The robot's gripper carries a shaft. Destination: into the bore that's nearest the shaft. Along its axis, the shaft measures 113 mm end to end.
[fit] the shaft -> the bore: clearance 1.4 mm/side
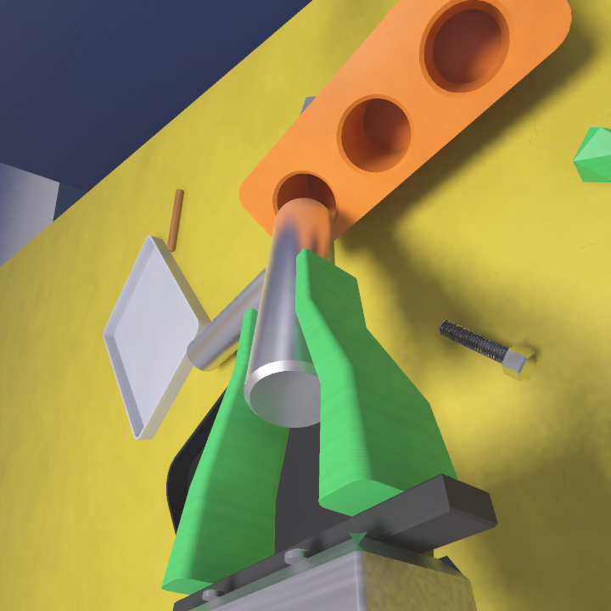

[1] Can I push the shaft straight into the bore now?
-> No. Tilt the shaft's tail end 16 degrees left and 6 degrees toward the top of the picture, pivoting on its tip. Shift the shaft 2.1 mm left and 6.4 mm toward the top of the picture. Then slide it straight in.
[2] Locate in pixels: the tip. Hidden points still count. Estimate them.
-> (304, 223)
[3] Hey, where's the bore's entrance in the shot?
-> (304, 205)
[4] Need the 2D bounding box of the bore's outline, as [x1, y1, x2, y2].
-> [275, 174, 334, 235]
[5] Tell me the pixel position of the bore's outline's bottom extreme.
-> (304, 235)
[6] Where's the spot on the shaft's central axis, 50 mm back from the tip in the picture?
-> (300, 279)
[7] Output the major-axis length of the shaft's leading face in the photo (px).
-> 50 px
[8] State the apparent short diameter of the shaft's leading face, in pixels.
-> 45 px
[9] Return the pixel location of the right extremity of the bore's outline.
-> (335, 208)
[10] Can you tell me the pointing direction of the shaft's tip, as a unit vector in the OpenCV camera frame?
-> [0.03, -0.60, 0.80]
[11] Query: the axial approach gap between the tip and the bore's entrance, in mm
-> 8.0 mm
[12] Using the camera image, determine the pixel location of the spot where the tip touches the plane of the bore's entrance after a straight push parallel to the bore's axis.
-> (308, 218)
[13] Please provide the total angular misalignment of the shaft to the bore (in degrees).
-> 17 degrees
